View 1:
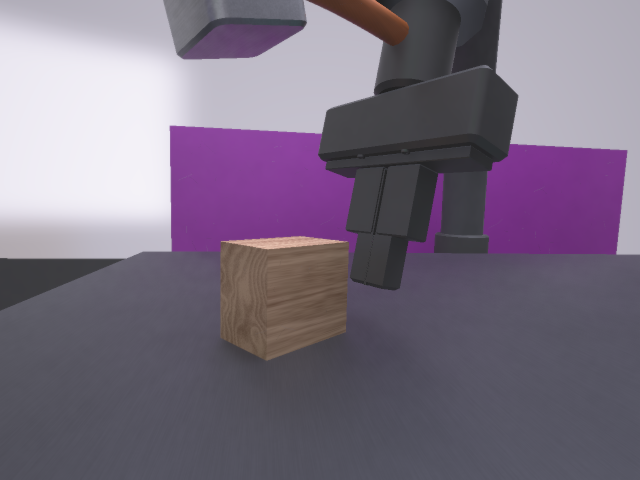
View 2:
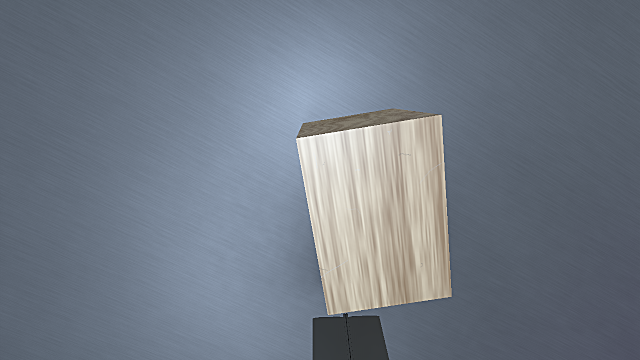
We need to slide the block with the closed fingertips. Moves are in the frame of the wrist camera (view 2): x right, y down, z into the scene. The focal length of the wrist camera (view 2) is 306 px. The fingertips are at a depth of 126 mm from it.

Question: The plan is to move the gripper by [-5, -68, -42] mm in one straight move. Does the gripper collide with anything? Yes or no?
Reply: Yes

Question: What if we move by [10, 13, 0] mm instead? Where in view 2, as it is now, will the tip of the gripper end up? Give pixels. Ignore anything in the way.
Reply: [369, 356]

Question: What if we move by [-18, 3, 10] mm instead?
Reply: [302, 322]

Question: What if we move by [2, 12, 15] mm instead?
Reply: [346, 337]

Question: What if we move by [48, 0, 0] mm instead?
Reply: [461, 325]
